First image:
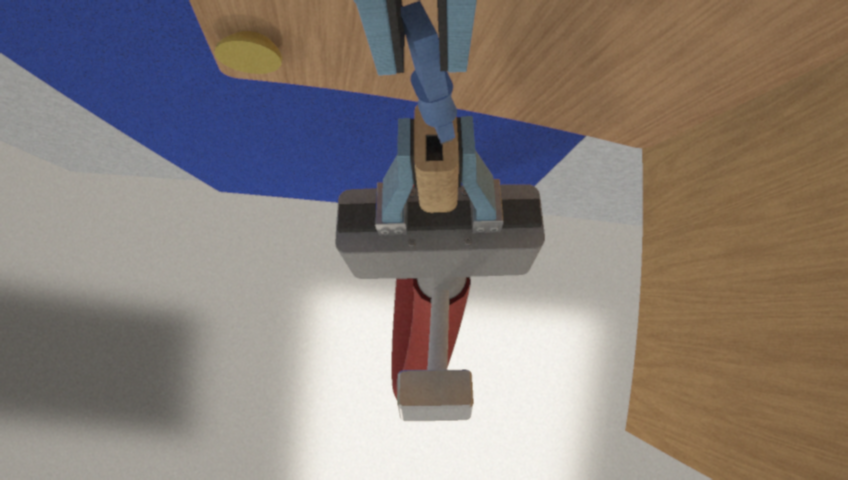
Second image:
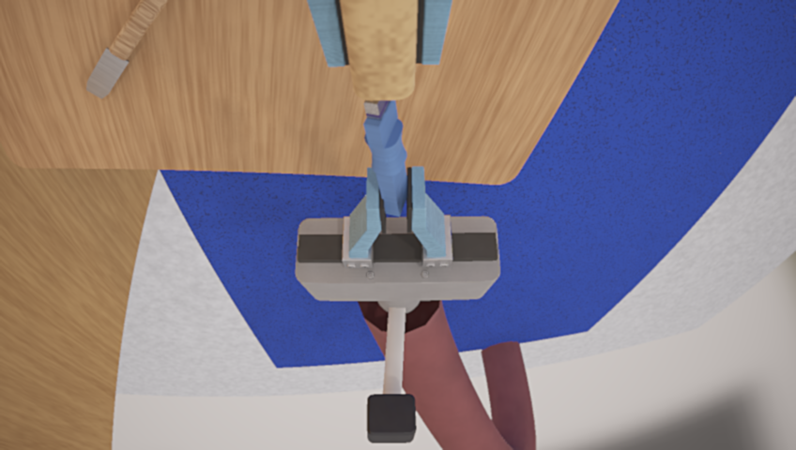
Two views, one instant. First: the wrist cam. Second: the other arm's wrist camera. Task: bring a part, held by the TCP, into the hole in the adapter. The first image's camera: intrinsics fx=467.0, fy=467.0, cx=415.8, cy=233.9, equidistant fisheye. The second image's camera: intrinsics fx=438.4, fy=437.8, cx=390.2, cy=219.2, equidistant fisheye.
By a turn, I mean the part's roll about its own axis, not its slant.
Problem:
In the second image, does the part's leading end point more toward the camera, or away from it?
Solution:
toward
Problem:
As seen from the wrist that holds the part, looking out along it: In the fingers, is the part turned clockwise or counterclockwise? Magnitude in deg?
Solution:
counterclockwise, 19°
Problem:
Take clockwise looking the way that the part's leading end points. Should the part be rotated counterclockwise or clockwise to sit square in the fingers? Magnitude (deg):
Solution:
clockwise, 19°
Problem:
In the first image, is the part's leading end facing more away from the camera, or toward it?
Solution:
away
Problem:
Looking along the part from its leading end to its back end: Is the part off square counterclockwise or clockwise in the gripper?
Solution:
clockwise
